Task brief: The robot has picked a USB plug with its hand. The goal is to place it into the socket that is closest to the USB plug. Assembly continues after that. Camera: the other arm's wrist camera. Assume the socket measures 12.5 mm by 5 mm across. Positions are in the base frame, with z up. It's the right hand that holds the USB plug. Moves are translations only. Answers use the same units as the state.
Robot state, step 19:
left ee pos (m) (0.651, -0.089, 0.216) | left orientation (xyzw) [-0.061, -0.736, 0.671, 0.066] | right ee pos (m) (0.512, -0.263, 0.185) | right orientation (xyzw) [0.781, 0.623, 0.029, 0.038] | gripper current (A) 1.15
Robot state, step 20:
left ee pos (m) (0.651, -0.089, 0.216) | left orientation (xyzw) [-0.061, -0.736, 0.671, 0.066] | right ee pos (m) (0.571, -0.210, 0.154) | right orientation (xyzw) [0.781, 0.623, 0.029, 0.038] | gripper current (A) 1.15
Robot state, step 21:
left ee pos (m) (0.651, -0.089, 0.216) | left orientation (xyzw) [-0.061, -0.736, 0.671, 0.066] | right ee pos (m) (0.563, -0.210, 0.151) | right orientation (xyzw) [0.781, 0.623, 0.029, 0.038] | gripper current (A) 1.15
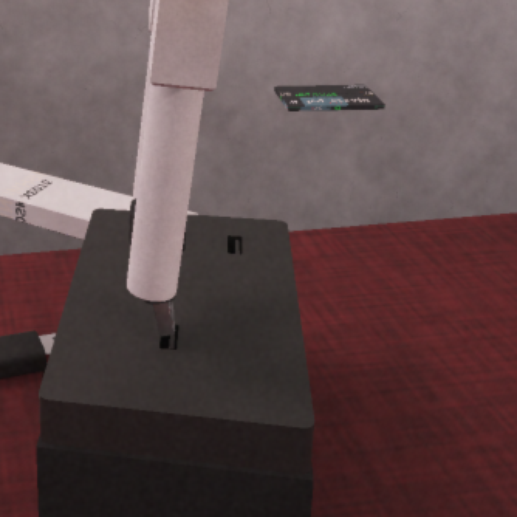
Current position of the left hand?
(0.651, -0.089, 0.216)
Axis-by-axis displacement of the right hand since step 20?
(-0.008, 0.000, -0.003)
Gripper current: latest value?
1.15 A
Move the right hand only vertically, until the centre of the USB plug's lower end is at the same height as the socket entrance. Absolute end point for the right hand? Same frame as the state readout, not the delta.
(0.563, -0.210, 0.147)
